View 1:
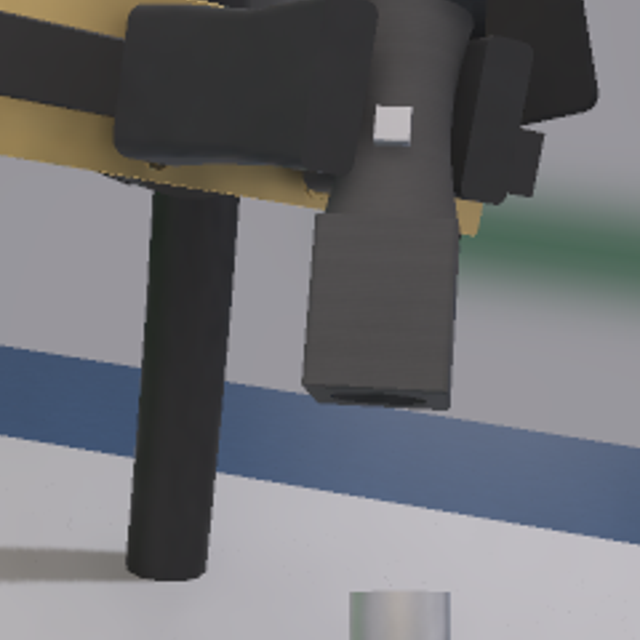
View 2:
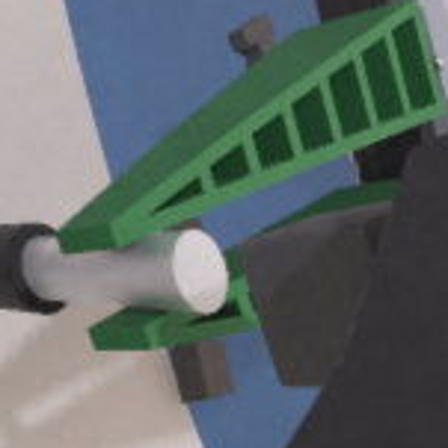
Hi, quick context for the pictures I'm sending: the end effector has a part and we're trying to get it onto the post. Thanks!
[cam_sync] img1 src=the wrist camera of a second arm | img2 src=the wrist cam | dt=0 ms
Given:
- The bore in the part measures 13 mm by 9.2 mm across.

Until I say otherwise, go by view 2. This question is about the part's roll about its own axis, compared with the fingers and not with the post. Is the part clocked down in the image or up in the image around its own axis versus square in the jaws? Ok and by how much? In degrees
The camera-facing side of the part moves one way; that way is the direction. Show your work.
Across its leading end, its midline runs from (278, 228) to (322, 367)
Square in the fingers, that would run from (254, 247) to (344, 346)
So it's rolled about 30° up in the image
So: up, 30°

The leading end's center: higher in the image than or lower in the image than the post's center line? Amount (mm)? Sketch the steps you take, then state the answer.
Leading end at (300, 298), post at (200, 271)
Gap along the axis ≈ 25.7 mm
Pushed straight on, it lands at (195, 294)
Its miss has a component of 23.0 px down in the image
Scale that way ≈ 6.71 px/mm
Offset = 23.0 / 6.71 = 3.4 mm
So: lower, 3.4 mm

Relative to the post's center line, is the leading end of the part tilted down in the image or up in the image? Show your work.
Leading end at (300, 298)
10 mm back along its center line: (352, 293)
If it were straight, that would be at (350, 300)
The difference has a component of 6.9 px up in the image
At about 8.21 px/mm, that's 6.9 / 8.21 = 0.8 mm
Its tail end leans asin(0.8 / 10) = 5° that way, so its leading end points down in the image
So: down
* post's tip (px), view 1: (400, 592)
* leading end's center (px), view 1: (378, 399)
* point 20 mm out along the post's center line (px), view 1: (400, 438)
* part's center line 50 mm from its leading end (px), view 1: (402, 50)
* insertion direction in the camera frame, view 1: [0.00, 0.98, -0.21]
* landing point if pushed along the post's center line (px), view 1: (377, 593)
